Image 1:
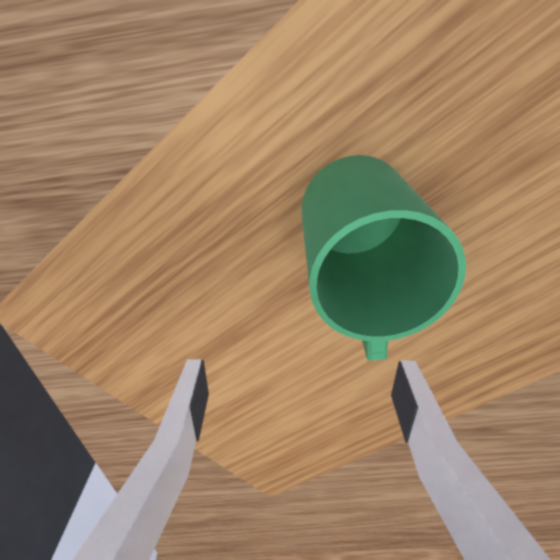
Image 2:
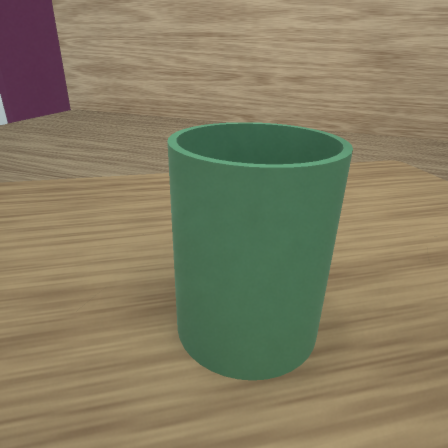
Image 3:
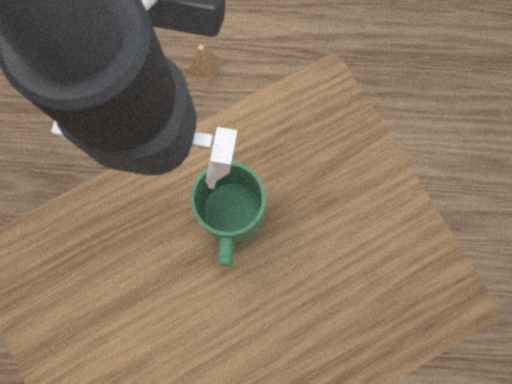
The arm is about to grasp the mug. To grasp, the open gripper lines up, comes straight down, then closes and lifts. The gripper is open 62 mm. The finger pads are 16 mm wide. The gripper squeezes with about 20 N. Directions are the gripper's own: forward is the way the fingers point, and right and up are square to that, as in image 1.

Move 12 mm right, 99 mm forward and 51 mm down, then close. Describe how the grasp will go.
A finger hits the mug on the way in.

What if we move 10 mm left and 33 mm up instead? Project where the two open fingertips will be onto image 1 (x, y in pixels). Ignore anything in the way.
[158, 296] and [376, 297]

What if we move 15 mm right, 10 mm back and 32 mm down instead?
[254, 463] and [430, 464]

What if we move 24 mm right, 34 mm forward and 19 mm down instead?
[279, 349] and [422, 349]

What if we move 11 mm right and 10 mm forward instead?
[243, 356] and [419, 357]

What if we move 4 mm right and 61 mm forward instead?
[238, 280] and [370, 280]

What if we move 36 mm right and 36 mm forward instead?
[308, 312] and [458, 312]
